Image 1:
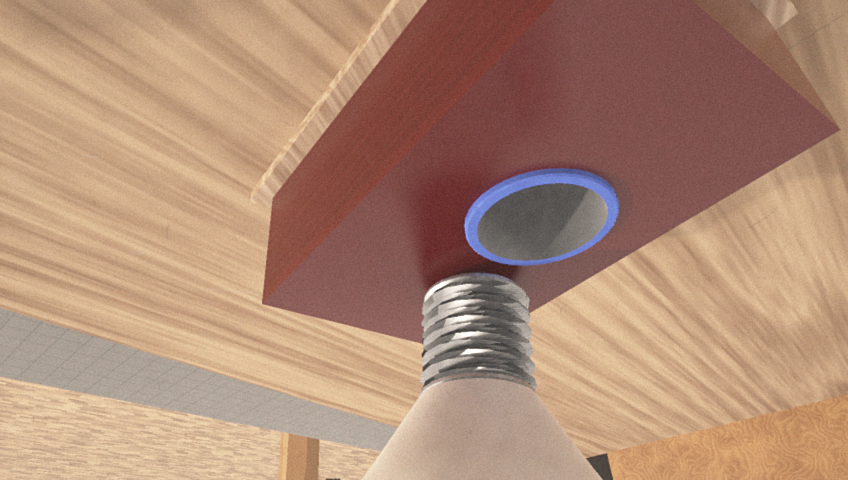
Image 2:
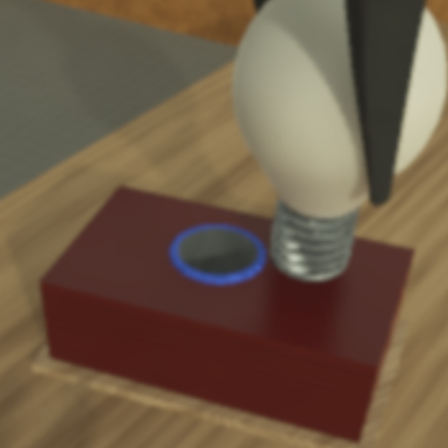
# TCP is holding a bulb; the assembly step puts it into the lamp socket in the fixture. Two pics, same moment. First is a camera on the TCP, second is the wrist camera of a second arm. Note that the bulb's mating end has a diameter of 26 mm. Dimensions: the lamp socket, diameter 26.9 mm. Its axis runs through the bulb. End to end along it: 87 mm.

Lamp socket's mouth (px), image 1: [541, 225]
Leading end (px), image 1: [475, 299]
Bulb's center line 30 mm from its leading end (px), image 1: [478, 420]
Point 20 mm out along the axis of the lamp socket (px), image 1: [560, 311]
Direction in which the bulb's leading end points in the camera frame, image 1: [0.03, -0.80, 0.60]
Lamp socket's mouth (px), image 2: [218, 250]
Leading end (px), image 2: [309, 256]
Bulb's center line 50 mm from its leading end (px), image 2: [332, 117]
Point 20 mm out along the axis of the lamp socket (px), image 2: [220, 197]
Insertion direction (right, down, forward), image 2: [-0.02, 0.70, 0.72]
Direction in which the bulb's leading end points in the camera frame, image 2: [-0.01, 0.62, 0.78]
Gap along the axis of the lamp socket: 1.3 mm
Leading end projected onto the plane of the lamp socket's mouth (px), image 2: [308, 259]
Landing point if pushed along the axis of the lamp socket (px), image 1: [474, 294]
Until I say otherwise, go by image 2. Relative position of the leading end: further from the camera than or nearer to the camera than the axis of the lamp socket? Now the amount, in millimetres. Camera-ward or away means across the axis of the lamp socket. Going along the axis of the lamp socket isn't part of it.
Nearer, 0.6 mm
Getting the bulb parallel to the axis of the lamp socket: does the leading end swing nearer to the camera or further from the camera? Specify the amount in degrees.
Nearer, 6°
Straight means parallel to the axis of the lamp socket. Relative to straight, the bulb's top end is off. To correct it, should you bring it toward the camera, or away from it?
away
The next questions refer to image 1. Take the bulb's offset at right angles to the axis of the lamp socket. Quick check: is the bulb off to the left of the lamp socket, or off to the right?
It's off to the left.
